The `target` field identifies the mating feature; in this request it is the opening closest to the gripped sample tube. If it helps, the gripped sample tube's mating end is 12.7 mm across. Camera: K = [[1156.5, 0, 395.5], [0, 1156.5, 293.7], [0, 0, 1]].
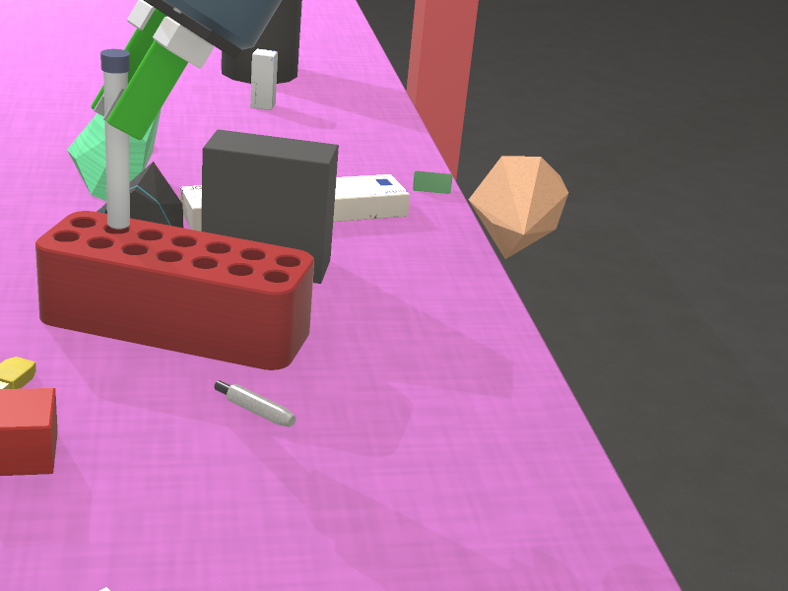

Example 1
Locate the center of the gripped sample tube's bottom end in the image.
(118,224)
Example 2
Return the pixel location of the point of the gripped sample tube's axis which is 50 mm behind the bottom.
(117,142)
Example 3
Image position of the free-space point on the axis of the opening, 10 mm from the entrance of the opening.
(116,212)
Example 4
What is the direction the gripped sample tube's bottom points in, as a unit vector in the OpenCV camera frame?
[-0.09, 0.88, 0.46]
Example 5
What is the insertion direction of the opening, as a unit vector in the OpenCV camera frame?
[-0.09, 0.88, 0.46]
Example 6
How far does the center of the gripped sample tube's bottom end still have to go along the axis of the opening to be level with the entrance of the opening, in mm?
2.3 mm
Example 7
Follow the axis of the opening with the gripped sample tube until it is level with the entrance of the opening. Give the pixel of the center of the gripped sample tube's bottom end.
(118,228)
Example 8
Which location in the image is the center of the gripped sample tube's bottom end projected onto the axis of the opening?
(116,224)
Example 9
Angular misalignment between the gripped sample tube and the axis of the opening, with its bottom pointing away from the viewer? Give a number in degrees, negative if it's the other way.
0
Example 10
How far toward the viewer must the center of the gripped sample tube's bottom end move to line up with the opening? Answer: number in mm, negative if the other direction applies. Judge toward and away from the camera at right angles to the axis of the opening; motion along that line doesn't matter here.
-0.3
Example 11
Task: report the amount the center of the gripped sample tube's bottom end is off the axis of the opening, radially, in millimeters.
1.2 mm
